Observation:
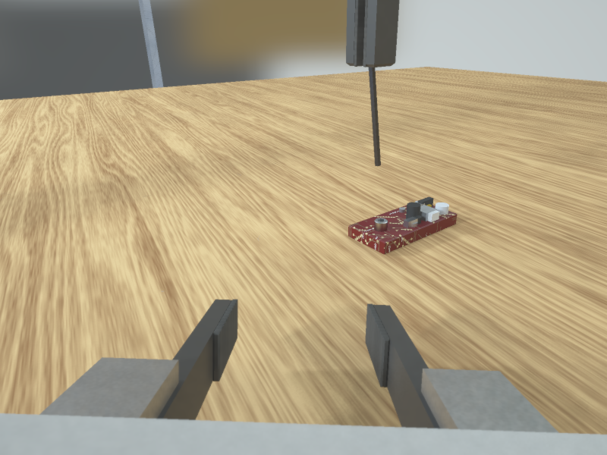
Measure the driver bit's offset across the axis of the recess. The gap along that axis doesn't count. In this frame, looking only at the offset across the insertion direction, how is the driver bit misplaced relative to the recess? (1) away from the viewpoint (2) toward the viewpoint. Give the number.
1
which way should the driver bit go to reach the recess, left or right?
right
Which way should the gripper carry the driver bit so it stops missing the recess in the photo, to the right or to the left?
It should carry it to the right.
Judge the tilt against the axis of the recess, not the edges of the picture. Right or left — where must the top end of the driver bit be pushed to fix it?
It must be pushed to the right.
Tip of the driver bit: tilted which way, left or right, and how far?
6.1° to the right
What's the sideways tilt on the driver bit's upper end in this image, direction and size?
Left, 6.1°
